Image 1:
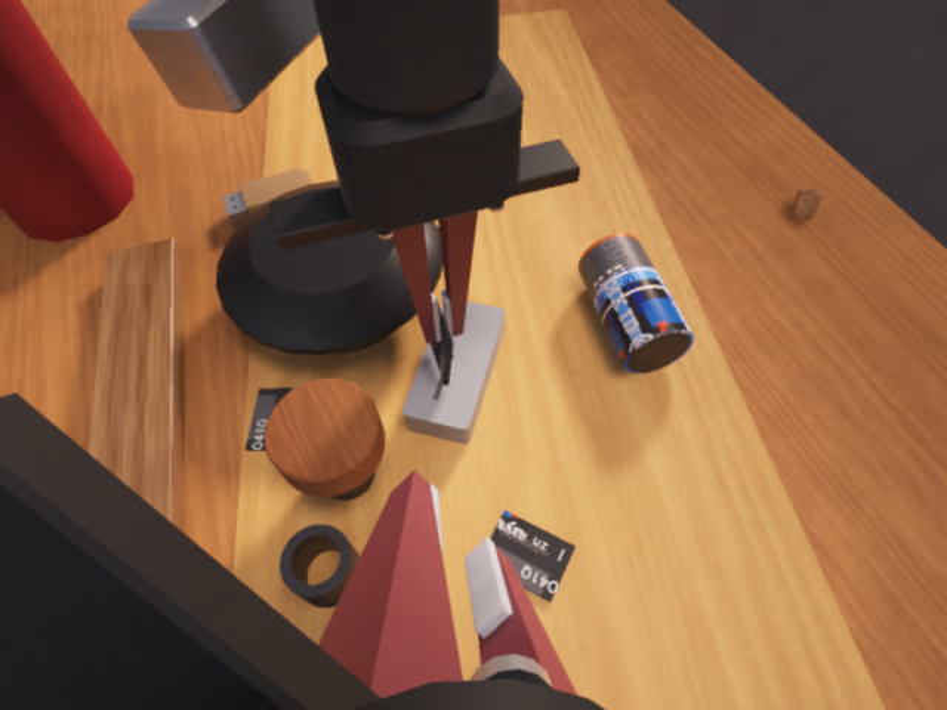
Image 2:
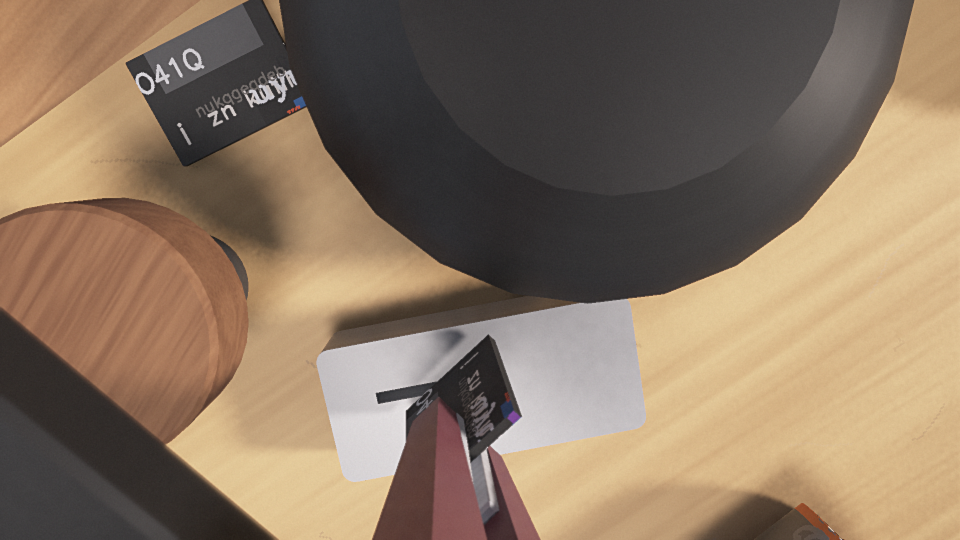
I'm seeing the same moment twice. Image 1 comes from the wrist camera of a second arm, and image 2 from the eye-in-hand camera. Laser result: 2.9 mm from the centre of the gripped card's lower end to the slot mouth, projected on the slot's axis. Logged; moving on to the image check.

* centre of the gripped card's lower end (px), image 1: [439, 364]
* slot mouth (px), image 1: [443, 376]
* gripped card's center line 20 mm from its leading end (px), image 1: [441, 337]
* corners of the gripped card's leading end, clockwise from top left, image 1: [429, 343], [434, 342], [449, 385], [444, 386]
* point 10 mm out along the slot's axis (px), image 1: [441, 364]
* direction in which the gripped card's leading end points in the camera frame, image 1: [-0.09, 0.54, 0.84]
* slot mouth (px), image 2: [433, 387]
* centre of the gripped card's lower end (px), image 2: [450, 375]
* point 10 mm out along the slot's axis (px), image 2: [431, 405]
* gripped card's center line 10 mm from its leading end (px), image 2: [453, 398]
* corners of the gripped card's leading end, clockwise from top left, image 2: [405, 410], [488, 333], [495, 340], [412, 416]
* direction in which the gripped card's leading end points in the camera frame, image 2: [-0.11, -0.28, 0.95]
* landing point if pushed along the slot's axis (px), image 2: [450, 371]
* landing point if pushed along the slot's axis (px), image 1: [439, 367]
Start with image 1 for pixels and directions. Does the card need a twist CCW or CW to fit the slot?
It needs a 34° twist CW.
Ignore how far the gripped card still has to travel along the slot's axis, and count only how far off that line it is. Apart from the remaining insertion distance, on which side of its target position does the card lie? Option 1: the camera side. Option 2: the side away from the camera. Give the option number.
2
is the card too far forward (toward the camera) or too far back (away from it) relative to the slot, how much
too far back, 5.1 mm
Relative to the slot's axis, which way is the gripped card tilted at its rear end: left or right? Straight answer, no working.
right
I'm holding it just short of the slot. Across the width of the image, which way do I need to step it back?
To the right.
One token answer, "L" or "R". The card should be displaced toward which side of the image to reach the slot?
R
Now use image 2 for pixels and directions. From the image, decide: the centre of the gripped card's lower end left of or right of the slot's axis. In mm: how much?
3.5 mm right
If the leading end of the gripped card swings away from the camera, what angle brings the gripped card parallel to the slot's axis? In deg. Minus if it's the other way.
+6
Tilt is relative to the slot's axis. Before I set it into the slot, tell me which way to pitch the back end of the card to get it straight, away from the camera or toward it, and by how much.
Toward the camera by 6°
